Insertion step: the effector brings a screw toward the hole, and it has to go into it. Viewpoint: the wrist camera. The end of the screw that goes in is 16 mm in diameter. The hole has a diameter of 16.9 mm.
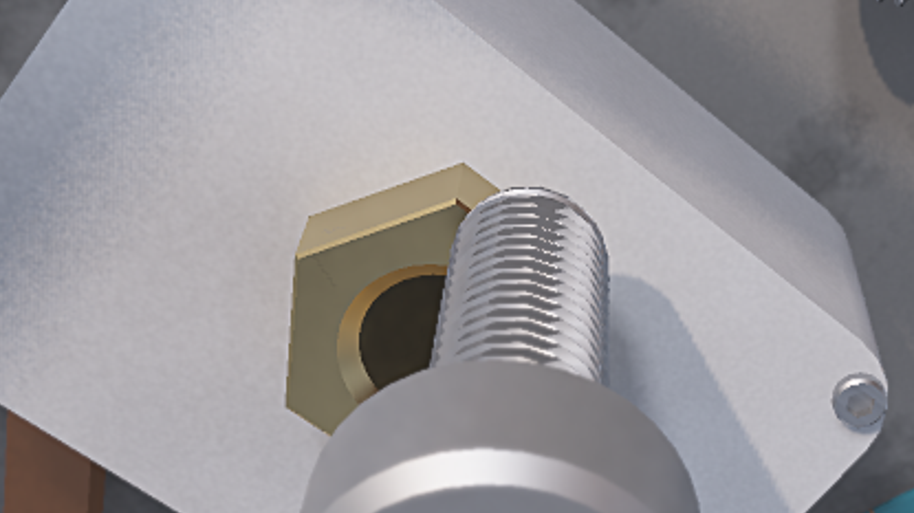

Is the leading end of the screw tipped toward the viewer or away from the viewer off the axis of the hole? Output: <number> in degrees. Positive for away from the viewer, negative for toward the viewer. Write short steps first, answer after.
Leading end at [531, 257]
30 mm back along its center line: [518, 394]
If it were straight, that would be at [518, 392]
The difference has a component of 2.4 px away from the viewer
At about 10.13 px/mm, that's 2.4 / 10.13 = 0.2 mm
Its rear end leans asin(0.2 / 30) = 0° that way
=> 0

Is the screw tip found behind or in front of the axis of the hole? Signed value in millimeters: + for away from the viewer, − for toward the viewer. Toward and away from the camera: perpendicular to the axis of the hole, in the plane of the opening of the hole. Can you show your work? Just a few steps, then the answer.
Leading end at [531, 257], hole at [438, 356]
Gap along the axis ≈ 2.8 mm
Pushed straight in, it lands at [532, 246]
Its miss has a component of 124.2 px toward the viewer
Scale that way ≈ 8.77 px/mm
Offset = 124.2 / 8.77 = 14.2 mm
=> -14.2
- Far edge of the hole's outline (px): [429, 426]
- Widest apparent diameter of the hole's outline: 164 px
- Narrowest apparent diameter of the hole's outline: 142 px
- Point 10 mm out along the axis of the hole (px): [430, 399]
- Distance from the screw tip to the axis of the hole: 16.2 mm
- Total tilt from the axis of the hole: 0 degrees
